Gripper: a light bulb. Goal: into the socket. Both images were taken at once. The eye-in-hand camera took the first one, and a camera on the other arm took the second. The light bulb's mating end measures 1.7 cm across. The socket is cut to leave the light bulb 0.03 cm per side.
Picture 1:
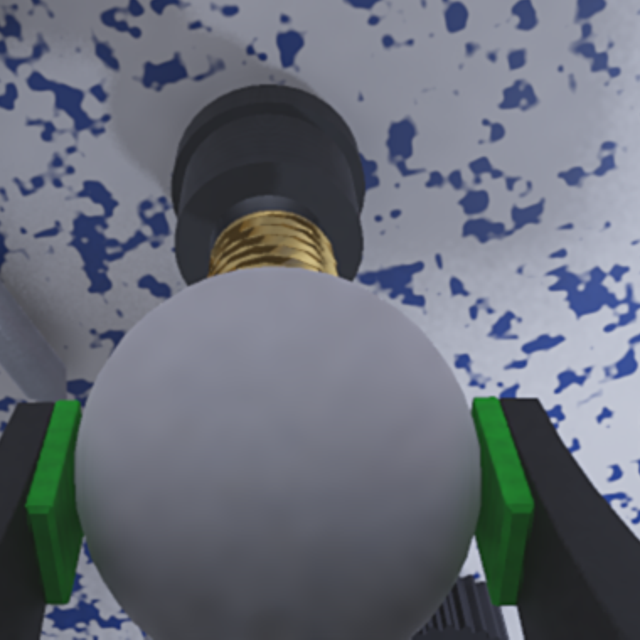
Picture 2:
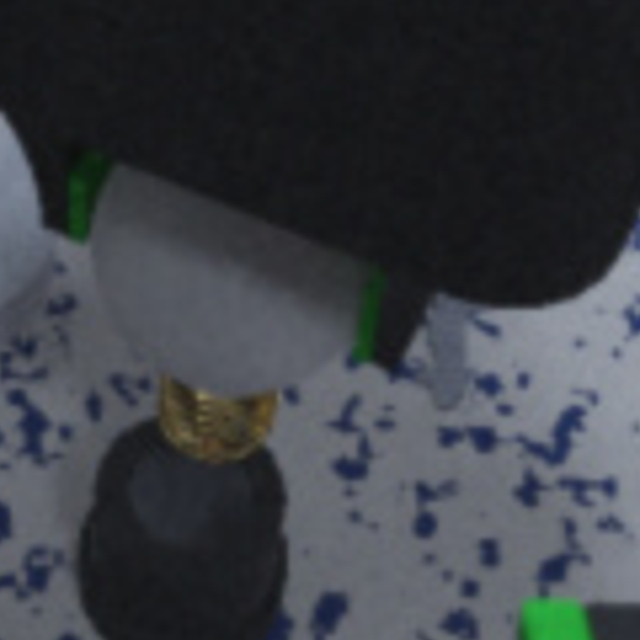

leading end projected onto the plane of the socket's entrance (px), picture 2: (209, 465)
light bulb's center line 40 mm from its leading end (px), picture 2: (239, 241)
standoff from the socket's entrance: 14.1 mm
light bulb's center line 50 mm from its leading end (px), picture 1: (276, 554)
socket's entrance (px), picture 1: (268, 248)
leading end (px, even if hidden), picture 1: (271, 264)
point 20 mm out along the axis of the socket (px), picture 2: (198, 422)

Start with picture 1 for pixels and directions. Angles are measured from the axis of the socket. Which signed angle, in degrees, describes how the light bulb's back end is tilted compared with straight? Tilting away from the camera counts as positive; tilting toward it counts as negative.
-2°

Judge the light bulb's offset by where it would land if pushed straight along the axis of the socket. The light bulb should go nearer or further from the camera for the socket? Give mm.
Further, 5.7 mm.

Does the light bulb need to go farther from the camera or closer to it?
Farther from the camera, by 5.7 mm.
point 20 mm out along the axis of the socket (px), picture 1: (269, 325)

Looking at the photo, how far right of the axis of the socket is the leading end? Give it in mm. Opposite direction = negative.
+0.5

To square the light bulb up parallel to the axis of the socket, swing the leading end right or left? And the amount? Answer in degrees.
0 deg
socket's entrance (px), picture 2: (189, 494)
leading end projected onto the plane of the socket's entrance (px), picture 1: (270, 214)
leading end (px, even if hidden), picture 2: (215, 414)

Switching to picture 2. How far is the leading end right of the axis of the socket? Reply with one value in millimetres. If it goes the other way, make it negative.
+2.3

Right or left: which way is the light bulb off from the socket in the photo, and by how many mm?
Right, 2.3 mm

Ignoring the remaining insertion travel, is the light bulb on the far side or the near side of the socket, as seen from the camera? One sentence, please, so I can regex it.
It is on the far side.

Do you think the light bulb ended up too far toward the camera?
No
